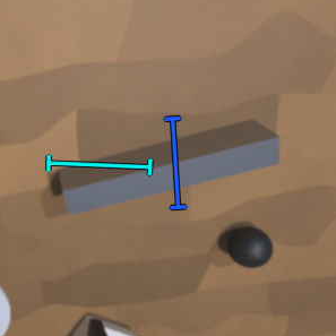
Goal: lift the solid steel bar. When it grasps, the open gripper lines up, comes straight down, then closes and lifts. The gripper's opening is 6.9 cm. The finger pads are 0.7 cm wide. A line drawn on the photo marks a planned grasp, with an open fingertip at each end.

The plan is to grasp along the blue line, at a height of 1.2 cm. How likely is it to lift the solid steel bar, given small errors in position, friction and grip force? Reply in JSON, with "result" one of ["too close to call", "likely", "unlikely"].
{"result": "likely"}
